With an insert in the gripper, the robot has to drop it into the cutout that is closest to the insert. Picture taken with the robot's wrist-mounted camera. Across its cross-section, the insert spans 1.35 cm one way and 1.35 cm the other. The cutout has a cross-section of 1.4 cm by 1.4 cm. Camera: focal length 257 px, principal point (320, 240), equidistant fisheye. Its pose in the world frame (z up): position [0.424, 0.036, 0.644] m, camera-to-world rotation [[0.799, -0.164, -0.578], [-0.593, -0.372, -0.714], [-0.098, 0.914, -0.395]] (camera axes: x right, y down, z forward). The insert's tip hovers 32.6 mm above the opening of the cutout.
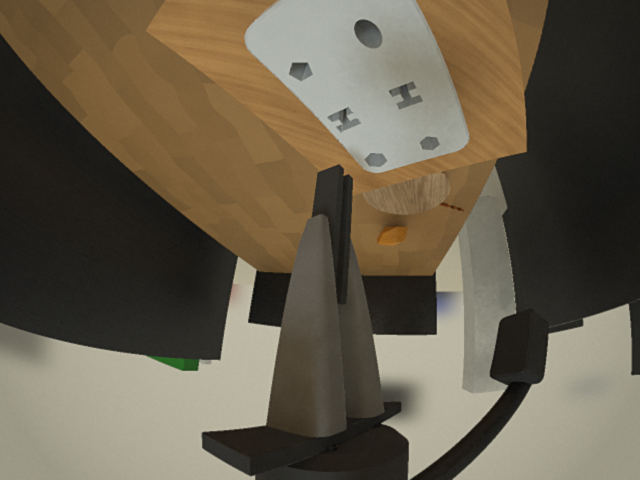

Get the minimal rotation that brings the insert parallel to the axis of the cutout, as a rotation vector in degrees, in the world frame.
[0, 0, 0]
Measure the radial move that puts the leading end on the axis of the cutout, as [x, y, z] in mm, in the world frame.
[8.4, 7.1, 0.0]
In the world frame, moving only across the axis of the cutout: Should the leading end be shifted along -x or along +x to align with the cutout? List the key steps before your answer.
Move right ≈ 2.7 mm, along [0.81, -0.59, 0.00]
Move farther from the camera ≈ -10.7 mm, along [-0.59, -0.81, 0.00]
x: 2.7 × 0.81 + -10.7 × -0.59 = 8.5 mm
Answer: +x
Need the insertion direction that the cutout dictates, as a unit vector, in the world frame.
[0.00, 0.00, -1.00]
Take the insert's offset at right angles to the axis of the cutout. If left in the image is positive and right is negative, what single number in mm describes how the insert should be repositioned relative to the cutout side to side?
-2.7 mm
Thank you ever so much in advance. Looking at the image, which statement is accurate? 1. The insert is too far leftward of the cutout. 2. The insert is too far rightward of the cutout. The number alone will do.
1
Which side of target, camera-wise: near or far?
Far.
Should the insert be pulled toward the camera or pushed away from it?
pulled
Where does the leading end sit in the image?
(335, 175)
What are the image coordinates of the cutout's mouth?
(344, 120)
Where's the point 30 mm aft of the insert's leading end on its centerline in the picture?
(331, 226)
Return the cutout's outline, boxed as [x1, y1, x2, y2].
[327, 108, 360, 131]
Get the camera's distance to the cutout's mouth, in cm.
15.1 cm
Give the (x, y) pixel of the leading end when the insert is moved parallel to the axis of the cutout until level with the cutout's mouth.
(338, 133)
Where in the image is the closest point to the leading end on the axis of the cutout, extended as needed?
(341, 162)
